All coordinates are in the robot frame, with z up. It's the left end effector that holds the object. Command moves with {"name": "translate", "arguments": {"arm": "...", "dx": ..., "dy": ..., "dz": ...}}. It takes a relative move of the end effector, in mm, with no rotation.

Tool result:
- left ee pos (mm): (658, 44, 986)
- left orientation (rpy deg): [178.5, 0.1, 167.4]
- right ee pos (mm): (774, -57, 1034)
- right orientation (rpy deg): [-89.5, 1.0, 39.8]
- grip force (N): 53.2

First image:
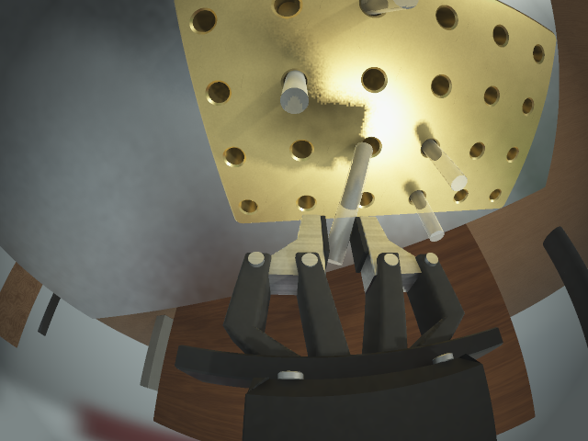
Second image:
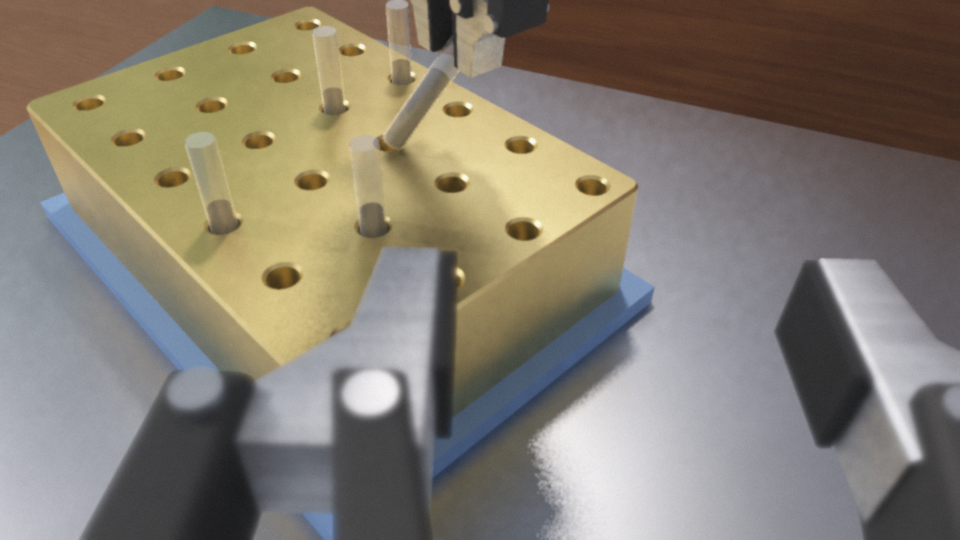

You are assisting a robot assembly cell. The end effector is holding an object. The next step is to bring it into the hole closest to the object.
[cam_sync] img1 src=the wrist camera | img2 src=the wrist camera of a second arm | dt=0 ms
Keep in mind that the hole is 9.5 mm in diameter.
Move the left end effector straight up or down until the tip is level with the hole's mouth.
{"name": "translate", "arguments": {"arm": "left", "dx": 0, "dy": 0, "dz": -2}}
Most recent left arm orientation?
[178.5, 0.1, 167.4]
